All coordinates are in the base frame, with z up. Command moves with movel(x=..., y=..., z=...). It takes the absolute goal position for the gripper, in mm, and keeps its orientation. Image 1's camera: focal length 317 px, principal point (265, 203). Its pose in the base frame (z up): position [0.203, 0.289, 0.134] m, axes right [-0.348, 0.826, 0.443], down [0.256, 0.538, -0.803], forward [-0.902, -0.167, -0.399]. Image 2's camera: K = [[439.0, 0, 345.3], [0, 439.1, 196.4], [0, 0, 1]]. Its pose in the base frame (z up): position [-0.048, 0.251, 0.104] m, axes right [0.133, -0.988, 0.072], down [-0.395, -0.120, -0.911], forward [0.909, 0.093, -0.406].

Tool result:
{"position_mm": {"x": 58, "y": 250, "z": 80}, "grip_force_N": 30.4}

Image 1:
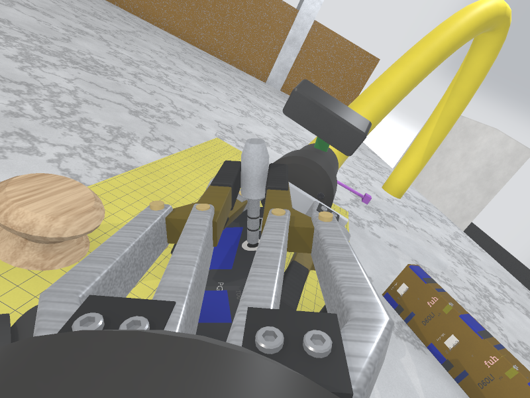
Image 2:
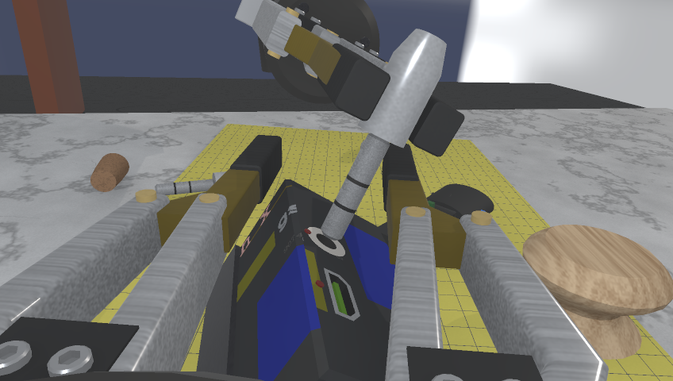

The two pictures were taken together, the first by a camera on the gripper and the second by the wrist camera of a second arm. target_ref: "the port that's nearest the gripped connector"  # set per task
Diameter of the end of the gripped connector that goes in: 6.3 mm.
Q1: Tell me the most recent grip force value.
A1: 30.4 N

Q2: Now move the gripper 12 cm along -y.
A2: movel(x=58, y=130, z=80)

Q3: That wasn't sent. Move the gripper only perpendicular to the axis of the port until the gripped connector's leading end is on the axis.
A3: movel(x=58, y=250, z=80)
